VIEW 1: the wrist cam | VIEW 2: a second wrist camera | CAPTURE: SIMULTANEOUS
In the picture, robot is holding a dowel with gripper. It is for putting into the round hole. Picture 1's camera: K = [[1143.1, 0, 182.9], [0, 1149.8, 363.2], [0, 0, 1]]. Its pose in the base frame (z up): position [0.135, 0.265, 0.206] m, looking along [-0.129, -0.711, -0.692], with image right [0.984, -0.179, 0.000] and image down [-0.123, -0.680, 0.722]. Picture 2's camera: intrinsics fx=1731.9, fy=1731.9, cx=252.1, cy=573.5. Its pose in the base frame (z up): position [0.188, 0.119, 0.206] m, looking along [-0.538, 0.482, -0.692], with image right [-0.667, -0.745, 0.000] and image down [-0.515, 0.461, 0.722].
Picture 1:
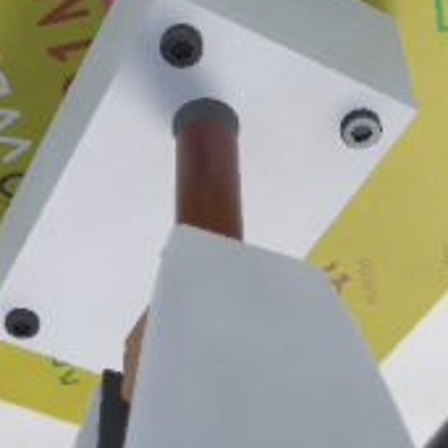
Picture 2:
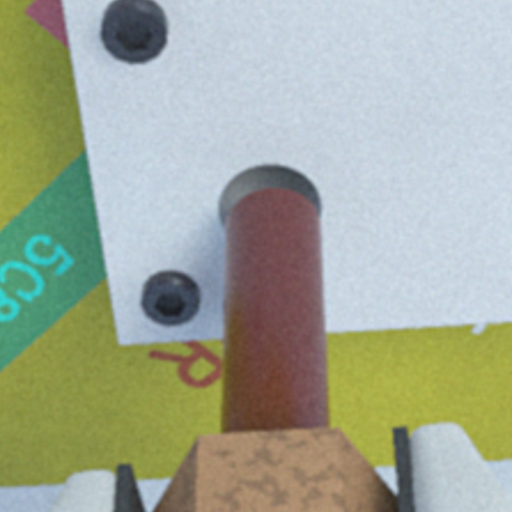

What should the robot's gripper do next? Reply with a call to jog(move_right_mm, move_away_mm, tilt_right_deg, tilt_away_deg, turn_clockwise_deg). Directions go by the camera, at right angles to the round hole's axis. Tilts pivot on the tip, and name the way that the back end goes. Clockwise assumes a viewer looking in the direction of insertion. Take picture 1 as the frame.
jog(-0.1, -0.4, 0, 0, 0)
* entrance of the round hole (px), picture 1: (205, 127)
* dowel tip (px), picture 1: (206, 145)
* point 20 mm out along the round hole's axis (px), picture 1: (207, 223)
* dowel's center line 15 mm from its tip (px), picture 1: (208, 217)
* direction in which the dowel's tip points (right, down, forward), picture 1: [0.00, -0.72, 0.69]
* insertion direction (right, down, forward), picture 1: [0.00, -0.72, 0.69]
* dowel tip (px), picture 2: (273, 229)
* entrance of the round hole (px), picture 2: (270, 208)
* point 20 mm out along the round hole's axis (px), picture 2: (271, 352)
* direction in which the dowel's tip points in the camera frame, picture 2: [0.00, -0.72, 0.69]
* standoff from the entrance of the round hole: 3.5 mm
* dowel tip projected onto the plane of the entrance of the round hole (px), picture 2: (272, 206)
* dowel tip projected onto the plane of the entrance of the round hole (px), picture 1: (206, 129)
